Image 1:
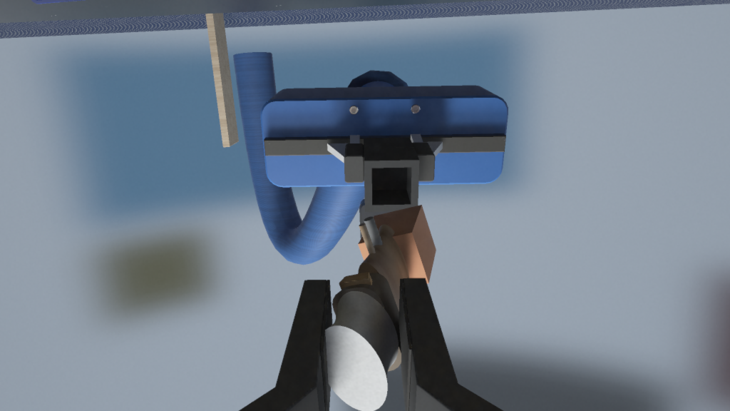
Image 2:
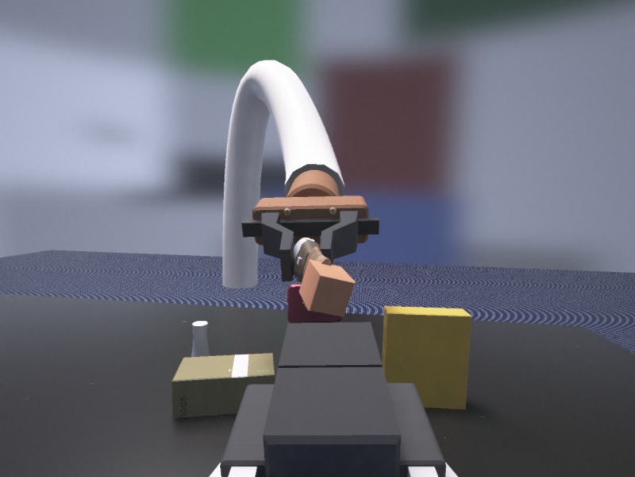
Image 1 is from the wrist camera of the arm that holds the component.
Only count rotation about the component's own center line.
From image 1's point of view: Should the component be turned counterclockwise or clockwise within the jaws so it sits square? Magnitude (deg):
clockwise, 19 degrees

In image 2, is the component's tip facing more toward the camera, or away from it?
toward
